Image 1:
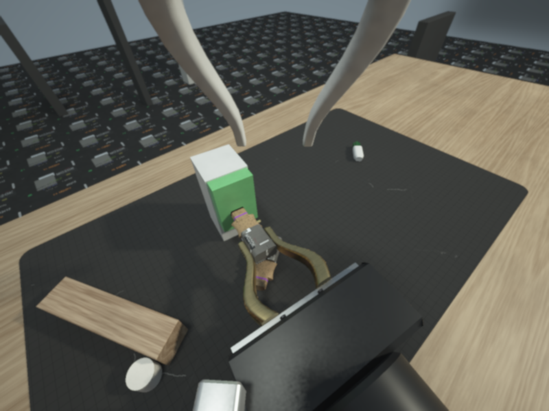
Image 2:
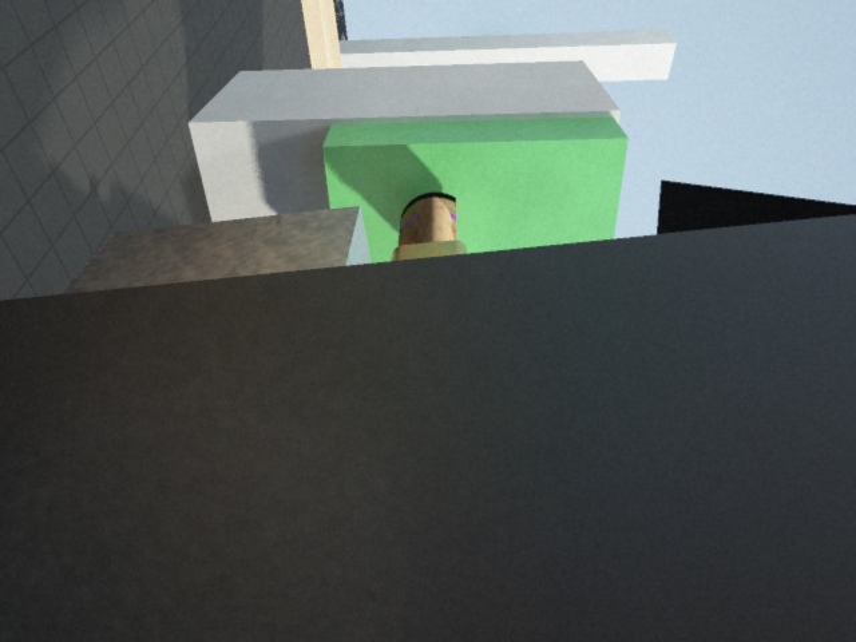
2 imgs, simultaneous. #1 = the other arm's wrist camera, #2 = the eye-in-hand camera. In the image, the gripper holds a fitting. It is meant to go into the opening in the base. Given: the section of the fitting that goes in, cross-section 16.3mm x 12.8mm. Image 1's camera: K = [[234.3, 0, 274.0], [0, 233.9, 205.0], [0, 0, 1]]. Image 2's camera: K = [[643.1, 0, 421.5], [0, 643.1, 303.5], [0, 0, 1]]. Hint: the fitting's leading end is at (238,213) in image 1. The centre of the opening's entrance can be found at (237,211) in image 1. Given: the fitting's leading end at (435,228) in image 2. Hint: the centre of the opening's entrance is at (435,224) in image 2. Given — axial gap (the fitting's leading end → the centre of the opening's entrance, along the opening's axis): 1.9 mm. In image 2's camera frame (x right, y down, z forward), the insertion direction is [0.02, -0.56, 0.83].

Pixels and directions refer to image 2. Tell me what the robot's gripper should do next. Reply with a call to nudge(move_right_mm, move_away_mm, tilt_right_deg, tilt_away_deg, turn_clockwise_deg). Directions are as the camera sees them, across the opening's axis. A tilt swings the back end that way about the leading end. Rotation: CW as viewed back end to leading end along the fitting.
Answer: nudge(0.0, 0.0, 0, 0, 0)
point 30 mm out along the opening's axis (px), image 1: (250,230)
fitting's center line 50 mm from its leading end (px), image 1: (260,246)
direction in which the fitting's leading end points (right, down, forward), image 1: [-0.52, -0.62, 0.59]
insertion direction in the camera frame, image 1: [-0.52, -0.62, 0.59]
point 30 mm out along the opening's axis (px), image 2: (434,295)
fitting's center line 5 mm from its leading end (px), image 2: (435,238)
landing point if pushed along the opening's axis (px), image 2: (435,224)
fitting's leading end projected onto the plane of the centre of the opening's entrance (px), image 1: (237,211)

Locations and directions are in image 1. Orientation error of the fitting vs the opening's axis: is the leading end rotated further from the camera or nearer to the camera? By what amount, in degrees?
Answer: 0°
